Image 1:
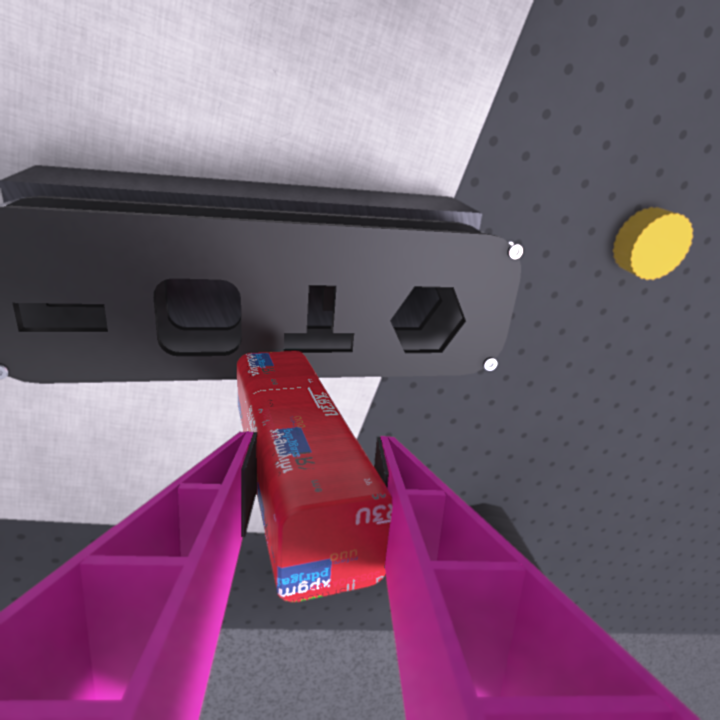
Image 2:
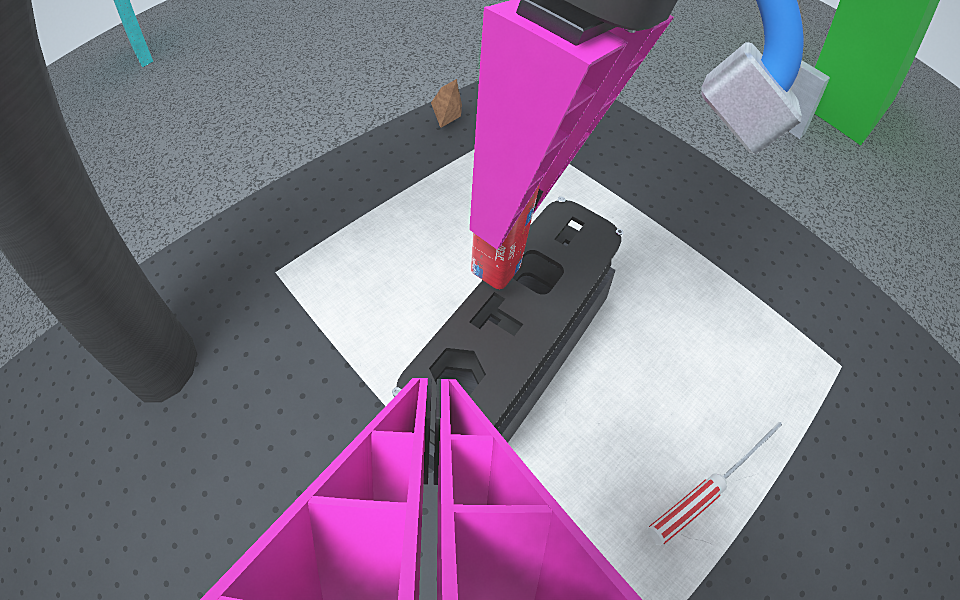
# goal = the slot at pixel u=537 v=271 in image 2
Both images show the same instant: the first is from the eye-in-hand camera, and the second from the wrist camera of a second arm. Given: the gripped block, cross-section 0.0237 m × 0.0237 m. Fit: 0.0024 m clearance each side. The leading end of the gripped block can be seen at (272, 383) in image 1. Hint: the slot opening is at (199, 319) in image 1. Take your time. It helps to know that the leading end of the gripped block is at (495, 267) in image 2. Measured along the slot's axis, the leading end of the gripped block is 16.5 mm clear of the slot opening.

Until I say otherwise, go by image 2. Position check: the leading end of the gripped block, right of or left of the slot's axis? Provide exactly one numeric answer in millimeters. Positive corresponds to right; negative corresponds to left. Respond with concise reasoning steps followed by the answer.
Tip at (495, 267), slot at (537, 271)
Gap along the axis ≈ 16.5 mm
Pushed straight in, it lands at (493, 283)
Its miss has a component of 40.9 px left
Scale that way ≈ 1.6 px/mm
Offset = 40.9 / 1.6 = 25.6 mm
Answer: -25.6

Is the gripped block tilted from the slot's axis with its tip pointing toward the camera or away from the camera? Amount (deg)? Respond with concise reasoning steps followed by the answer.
Tip at (495, 267)
20 mm back along its center line: (498, 249)
If it were straight, that would be at (498, 246)
The difference has a component of 3.2 px toward the camera
At about 1.41 px/mm, that's 3.2 / 1.41 = 2.3 mm
Its rear end leans asin(2.3 / 20) = 7° that way, so its tip points away from the camera
Answer: Away, 7°

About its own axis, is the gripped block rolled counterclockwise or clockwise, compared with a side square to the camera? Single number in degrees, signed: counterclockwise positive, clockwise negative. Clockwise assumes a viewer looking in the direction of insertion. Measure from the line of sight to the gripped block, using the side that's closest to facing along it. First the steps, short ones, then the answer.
Across its tip, its midline runs from (480, 257) to (511, 277)
Square to the camera, that would run from (477, 264) to (514, 270)
So it's rolled about 27° clockwise
Answer: -27

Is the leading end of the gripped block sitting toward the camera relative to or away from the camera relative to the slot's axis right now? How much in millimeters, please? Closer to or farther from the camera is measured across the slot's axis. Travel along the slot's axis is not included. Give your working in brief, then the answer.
Image 2: tip at (495, 267), slot at (537, 271)
Image 1: tip at (272, 383), slot at (199, 319)
Let g be the gap along the axis, d the offset away from image 2's camera, and s the offset to the right in image 2
s ≈ -25.5 mm
In image 2 it looks -4.0 mm out along the axis: 0.6 g + 0.8 d + 0.05 s = -4.0
In image 1 it looks 27.8 mm across the axis (right is positive): -0.8 d - 0.6 s = 27.8
Solving: g = 16.3 mm, d = -15.6 mm
Answer: Toward, 15.6 mm
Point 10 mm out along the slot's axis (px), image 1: (196, 329)
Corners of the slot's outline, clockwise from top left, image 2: (530, 246), (567, 268), (545, 298), (506, 274)
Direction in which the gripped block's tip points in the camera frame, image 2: [-0.05, 0.44, 0.90]
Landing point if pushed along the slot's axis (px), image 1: (269, 363)

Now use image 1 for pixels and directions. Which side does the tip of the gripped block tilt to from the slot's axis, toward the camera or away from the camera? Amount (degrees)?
Away, 3°
